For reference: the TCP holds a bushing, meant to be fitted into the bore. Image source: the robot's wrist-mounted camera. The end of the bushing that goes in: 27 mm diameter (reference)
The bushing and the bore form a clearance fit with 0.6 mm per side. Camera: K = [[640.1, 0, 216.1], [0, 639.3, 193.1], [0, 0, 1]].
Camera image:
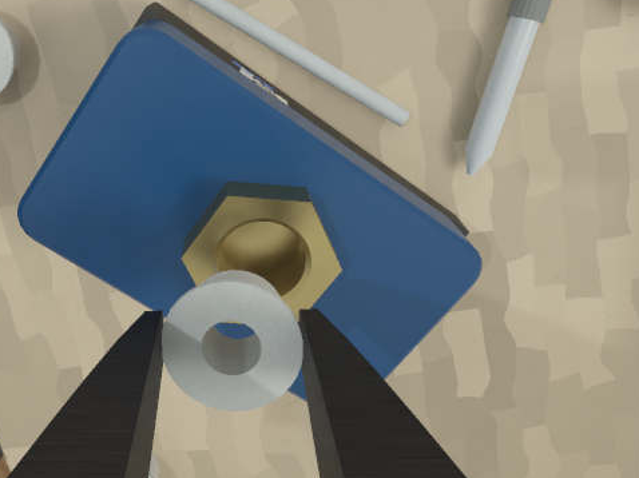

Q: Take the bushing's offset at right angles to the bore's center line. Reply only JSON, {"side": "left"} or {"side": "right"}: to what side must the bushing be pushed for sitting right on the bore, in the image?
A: {"side": "right"}
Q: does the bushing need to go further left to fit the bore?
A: no
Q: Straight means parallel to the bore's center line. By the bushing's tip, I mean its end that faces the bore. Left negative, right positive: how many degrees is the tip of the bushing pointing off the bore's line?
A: 5°
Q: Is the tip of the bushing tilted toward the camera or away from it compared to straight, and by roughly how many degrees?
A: Away from the camera, 6°
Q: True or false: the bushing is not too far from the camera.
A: False
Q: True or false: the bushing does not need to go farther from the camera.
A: True
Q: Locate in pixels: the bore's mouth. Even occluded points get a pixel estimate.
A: (261, 264)
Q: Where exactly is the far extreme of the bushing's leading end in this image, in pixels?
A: (240, 357)
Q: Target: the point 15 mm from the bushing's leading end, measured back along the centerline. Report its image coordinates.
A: (232, 339)
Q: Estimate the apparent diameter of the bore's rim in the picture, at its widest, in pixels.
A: 89 px
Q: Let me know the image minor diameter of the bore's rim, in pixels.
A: 80 px
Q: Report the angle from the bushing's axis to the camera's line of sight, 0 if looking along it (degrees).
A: 26°
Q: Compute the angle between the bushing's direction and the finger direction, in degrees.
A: 7°
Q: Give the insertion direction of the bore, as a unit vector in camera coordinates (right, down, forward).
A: [0.01, -0.34, 0.94]
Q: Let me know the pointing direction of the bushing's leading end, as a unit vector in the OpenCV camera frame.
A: [0.10, -0.26, 0.96]
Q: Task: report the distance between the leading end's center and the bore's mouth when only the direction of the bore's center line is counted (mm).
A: 23.8 mm
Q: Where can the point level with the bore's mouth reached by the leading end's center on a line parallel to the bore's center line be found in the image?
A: (235, 275)
